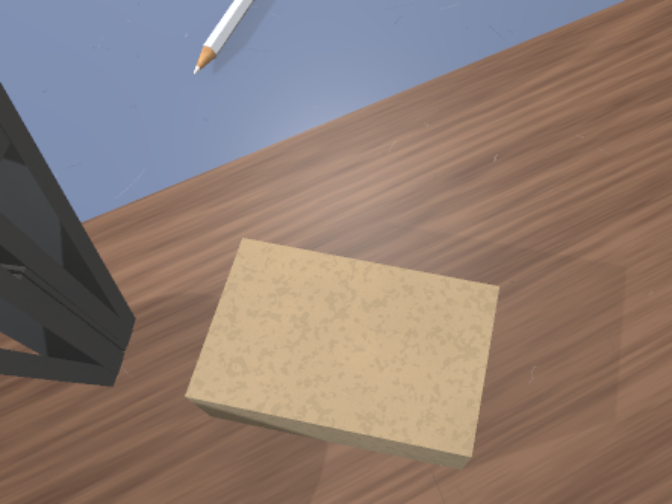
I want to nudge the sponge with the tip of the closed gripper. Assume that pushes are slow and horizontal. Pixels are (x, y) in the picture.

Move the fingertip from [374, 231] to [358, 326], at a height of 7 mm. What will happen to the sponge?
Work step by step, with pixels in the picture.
In the picture, it goes mostly down.
The center of mass is at [351, 353]. Projected to the push's height, it's at [352, 358].
The push's line passes through the center of mass.
Pushing down, through the center of mass, slides it with almost no turn.
Answer: It slides along with almost no turn.
